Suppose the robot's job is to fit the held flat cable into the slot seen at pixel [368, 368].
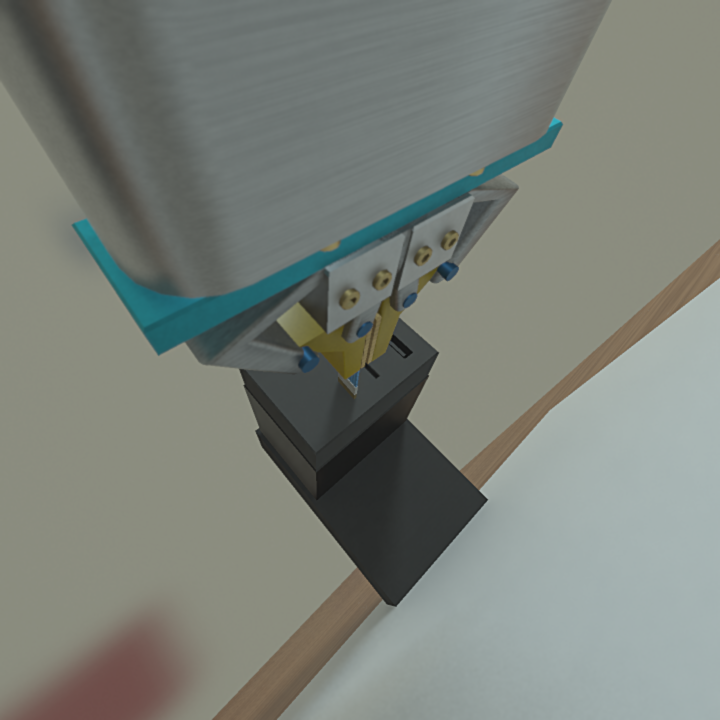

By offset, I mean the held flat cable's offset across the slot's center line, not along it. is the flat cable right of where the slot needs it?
no
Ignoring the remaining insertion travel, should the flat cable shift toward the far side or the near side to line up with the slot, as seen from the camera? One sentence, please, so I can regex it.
It should shift toward the far side.
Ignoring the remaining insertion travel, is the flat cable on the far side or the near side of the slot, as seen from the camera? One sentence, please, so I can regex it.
It is on the near side.
